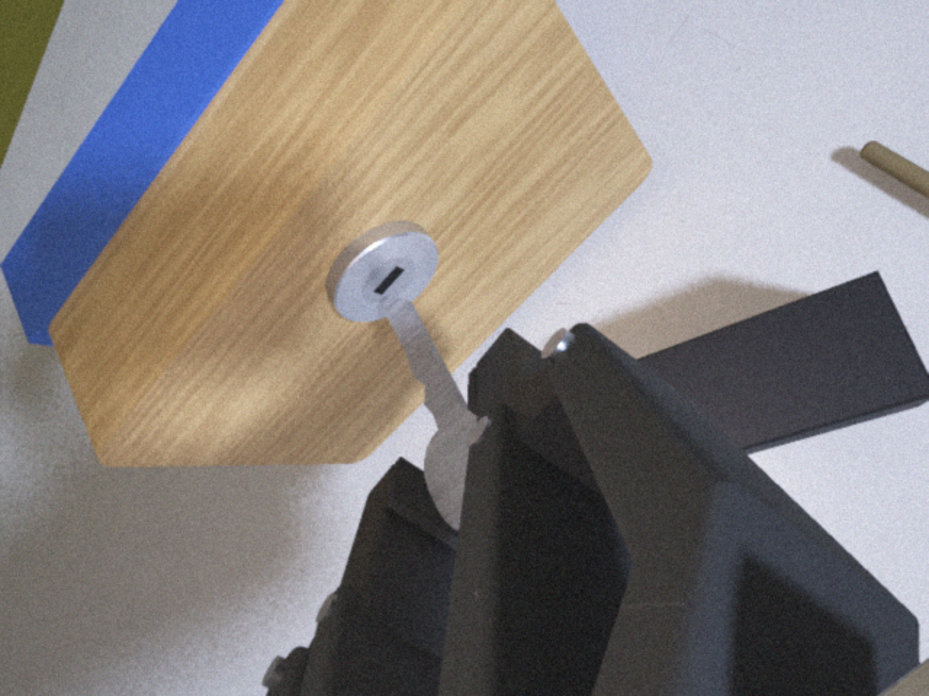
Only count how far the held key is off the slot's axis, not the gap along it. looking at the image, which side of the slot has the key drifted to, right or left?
left

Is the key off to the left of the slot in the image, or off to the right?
It's off to the left.

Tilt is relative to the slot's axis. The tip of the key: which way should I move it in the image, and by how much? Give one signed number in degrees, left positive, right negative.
7°

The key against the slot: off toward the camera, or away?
away

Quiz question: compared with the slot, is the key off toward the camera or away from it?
Away from it
